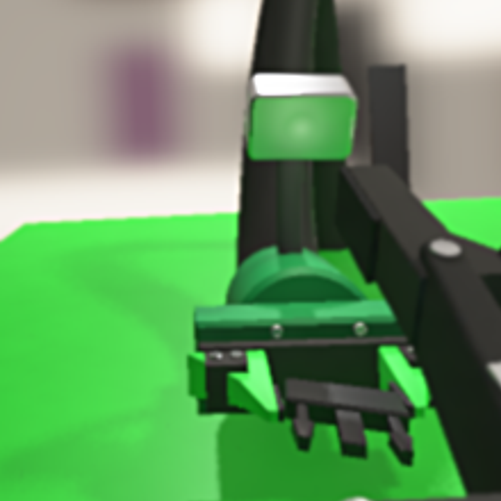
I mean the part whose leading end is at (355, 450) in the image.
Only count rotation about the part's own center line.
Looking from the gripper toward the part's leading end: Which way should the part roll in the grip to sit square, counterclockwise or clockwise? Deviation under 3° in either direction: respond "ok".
clockwise

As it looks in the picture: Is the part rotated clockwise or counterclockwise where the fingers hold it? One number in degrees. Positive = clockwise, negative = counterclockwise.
6.5
